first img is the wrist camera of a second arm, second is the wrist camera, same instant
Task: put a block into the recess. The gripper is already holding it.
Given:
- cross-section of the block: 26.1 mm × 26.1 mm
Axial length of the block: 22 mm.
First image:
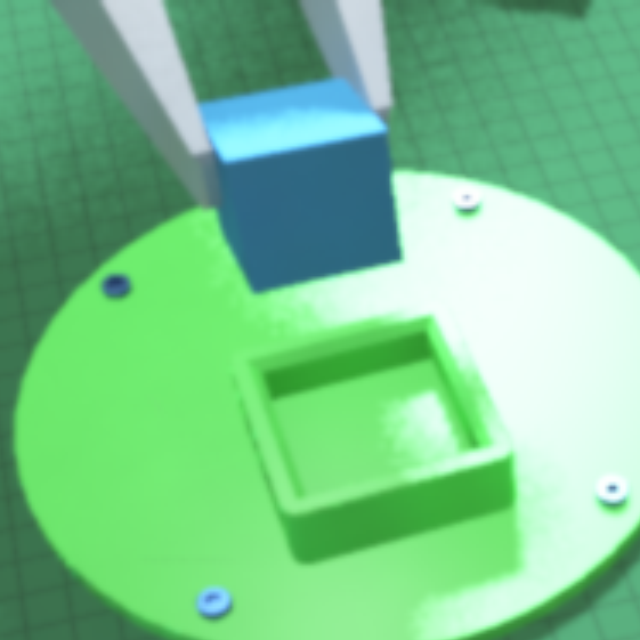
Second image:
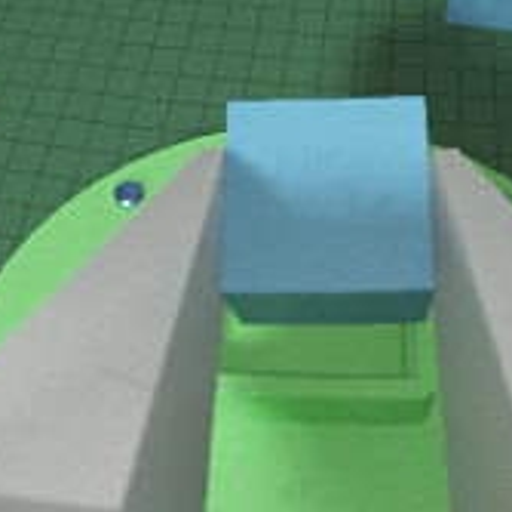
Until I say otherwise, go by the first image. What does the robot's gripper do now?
Tilt the block's back end 15° towards the camera, pivoting on its bottom. Shift the block 5.1 mm right and 7.6 mm towards the camera. Then push it straight in.

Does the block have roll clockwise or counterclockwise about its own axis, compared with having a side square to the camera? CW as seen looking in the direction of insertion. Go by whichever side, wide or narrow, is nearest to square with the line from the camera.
counterclockwise
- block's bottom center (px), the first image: (311, 248)
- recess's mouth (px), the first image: (368, 402)
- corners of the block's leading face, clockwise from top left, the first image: (220, 234), (363, 205), (405, 263), (253, 296)
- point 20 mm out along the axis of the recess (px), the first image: (353, 317)
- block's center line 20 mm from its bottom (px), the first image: (289, 128)
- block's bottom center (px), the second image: (333, 239)
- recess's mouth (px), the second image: (310, 283)
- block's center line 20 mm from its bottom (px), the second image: (326, 196)
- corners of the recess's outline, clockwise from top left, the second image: (225, 202), (402, 207), (406, 369), (207, 362)
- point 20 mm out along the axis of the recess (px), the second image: (309, 224)
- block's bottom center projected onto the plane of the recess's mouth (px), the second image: (331, 324)
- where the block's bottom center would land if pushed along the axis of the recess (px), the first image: (336, 377)
